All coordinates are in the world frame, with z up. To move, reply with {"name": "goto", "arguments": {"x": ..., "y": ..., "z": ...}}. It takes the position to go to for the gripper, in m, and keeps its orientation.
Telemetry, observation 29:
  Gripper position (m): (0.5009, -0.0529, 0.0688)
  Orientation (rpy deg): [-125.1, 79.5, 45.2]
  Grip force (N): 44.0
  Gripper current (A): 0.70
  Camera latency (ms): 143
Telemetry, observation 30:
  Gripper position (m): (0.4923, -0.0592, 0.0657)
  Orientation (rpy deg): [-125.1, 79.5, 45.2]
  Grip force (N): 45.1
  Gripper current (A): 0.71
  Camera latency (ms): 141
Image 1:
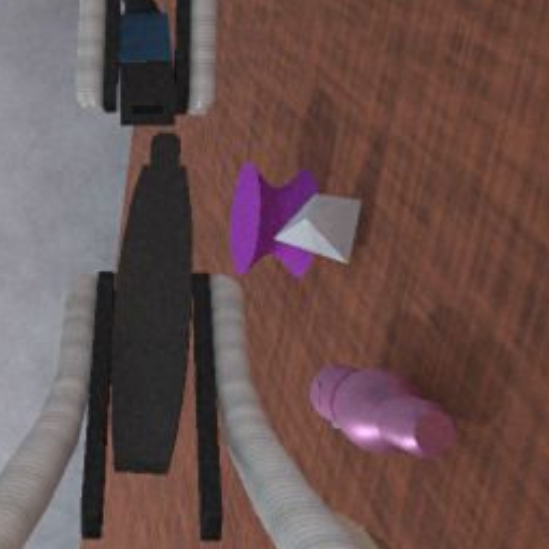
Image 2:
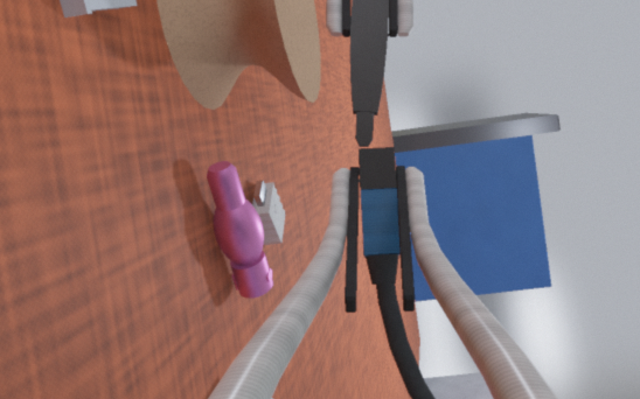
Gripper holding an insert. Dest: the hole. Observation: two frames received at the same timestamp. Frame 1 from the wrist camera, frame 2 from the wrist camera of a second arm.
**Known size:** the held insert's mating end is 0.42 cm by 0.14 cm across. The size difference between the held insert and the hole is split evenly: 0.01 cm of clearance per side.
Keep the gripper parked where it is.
{"name": "goto", "arguments": {"x": 0.4923, "y": -0.0592, "z": 0.0657}}
